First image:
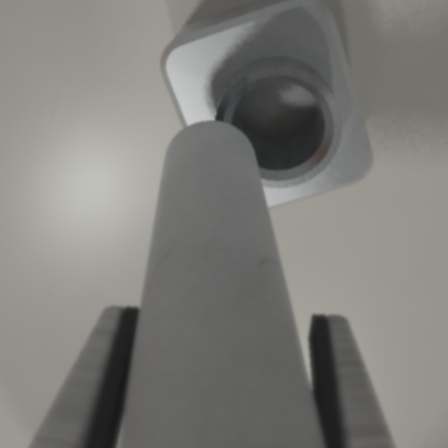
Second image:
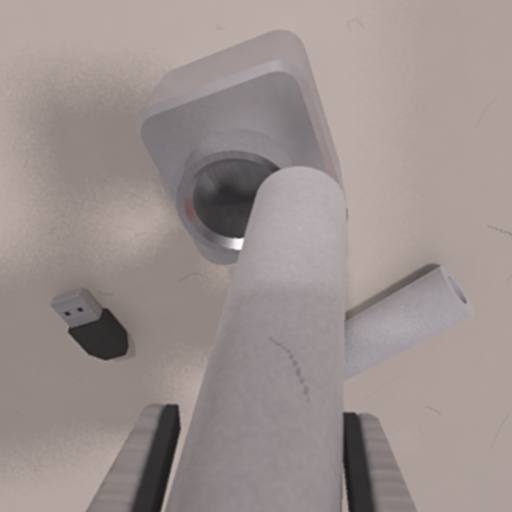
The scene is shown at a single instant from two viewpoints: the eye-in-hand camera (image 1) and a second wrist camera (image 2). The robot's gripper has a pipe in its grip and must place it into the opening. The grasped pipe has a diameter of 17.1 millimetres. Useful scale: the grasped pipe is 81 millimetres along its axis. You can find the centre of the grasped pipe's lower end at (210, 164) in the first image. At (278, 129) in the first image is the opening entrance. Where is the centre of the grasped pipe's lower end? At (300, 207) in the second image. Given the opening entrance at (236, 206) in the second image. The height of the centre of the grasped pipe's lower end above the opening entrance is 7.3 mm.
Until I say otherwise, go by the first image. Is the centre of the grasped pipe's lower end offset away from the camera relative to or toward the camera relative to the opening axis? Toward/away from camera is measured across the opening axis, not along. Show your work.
The first image: tip at (210, 164), opening at (278, 129)
The second image: tip at (300, 207), opening at (236, 206)
Let g be the gap along the axis, d the offset away from the first image's camera, and s the offset to the right in the first image
s ≈ -12.7 mm
In the first image it looks 4.7 mm out along the axis: 0.33 g + 0.93 d + 0.17 s = 4.7
In the second image it looks -1.9 mm out along the axis: 0.53 g - 0.84 d + 0.13 s = -1.9
Solving: g = 7.2 mm, d = 4.8 mm
Answer: away
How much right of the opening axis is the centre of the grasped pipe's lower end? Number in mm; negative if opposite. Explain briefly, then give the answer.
Tip at (210, 164), opening at (278, 129)
Gap along the axis ≈ 7.3 mm
Pushed straight in, it lands at (212, 150)
Its miss has a component of 64.7 px left
Scale that way ≈ 5.1 px/mm
Offset = 64.7 / 5.1 = 12.7 mm
Answer: -12.7
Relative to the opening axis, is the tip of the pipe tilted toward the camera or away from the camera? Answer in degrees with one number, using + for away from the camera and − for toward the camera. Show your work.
If it were straight, the pipe would be seen about 23° from end-on
It's seen about 22° from end-on
Its tail end leans 23 - 22 = 1° toward the camera, so its tip points away from the camera
Answer: 1
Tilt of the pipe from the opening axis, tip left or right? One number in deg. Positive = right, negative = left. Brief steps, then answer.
Tip at (210, 164)
50 mm back along its center line: (217, 347)
If it were straight, that would be at (173, 347)
The difference has a component of 44.0 px right
At about 9.57 px/mm, that's 44.0 / 9.57 = 4.6 mm
Its tail end leans asin(4.6 / 50) = 5° that way, so its tip points left
Answer: -5
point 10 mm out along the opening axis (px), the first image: (280, 148)
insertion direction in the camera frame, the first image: [0.06, -0.37, 0.93]
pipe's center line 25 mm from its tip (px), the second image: (286, 296)
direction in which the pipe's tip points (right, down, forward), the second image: [0.15, -0.61, 0.78]
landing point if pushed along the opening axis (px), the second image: (299, 188)
